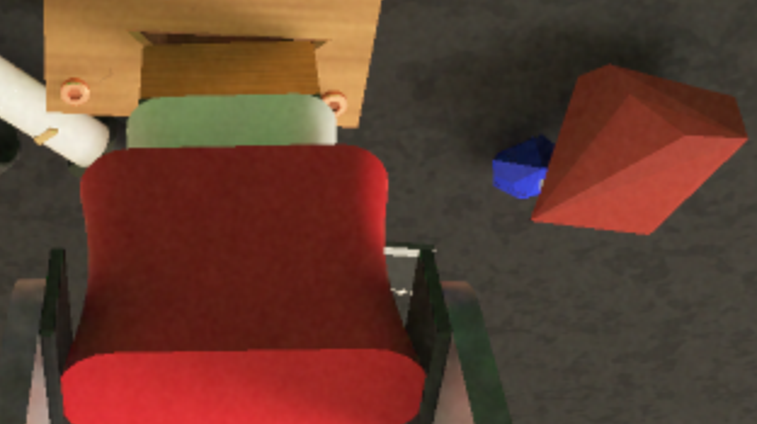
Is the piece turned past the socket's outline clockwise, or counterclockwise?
counterclockwise

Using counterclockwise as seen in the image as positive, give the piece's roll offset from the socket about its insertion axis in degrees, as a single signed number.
5
